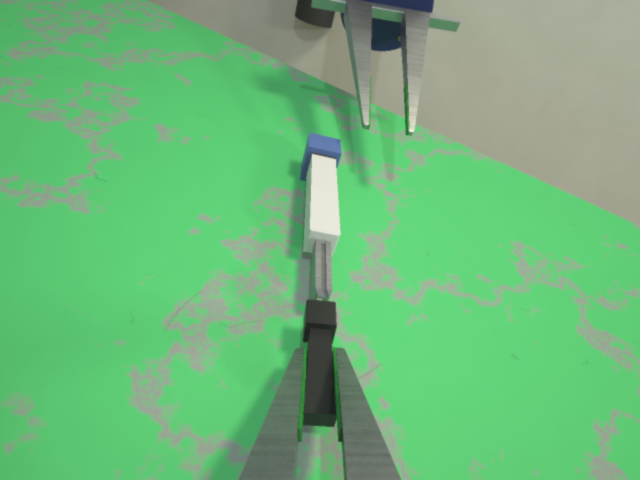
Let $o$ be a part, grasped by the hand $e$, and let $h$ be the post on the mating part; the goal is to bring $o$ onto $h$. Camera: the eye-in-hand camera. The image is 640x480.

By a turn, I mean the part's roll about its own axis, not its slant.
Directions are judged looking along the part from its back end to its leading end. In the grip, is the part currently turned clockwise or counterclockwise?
Clockwise
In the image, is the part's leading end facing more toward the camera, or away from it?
Away
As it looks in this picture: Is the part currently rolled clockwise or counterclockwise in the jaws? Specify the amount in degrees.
Clockwise, 8°
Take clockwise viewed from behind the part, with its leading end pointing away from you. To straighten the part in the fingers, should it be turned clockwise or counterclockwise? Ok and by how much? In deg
Counterclockwise, 8°
